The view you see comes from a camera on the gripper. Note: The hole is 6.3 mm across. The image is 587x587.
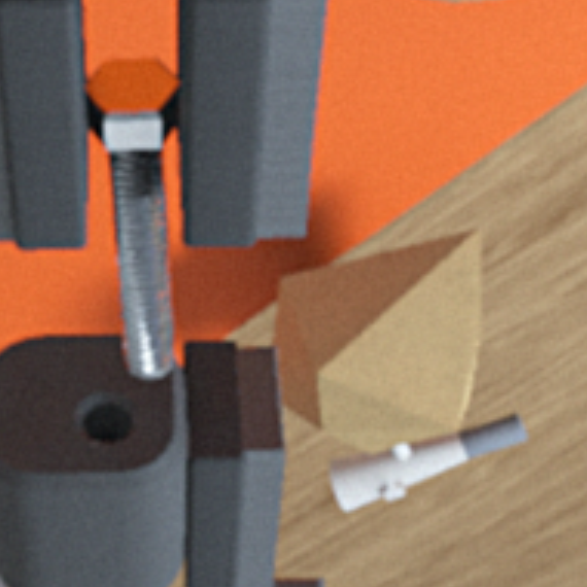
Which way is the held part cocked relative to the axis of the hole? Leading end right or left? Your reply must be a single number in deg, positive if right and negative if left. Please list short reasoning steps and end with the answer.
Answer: Leading end at (149, 360)
30 mm back along its center line: (137, 177)
If it were straight, that would be at (148, 177)
The difference has a component of 10.6 px left
At about 9.58 px/mm, that's 10.6 / 9.58 = 1.1 mm
Its rear end leans asin(1.1 / 30) = 2° that way, so its leading end points right
So: 2
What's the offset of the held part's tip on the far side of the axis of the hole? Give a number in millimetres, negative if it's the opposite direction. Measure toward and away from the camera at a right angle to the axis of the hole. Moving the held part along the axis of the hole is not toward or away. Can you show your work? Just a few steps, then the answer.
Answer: Leading end at (149, 360), hole at (107, 418)
Gap along the axis ≈ 10.6 mm
Pushed straight in, it lands at (150, 414)
Its miss has a component of 2.6 px away from the camera
Scale that way ≈ 6.42 px/mm
Offset = 2.6 / 6.42 = 0.4 mm
So: 0.4
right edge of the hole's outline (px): (132, 417)
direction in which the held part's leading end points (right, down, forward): [0.07, 0.67, 0.74]
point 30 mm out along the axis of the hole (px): (100, 251)
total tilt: 2°
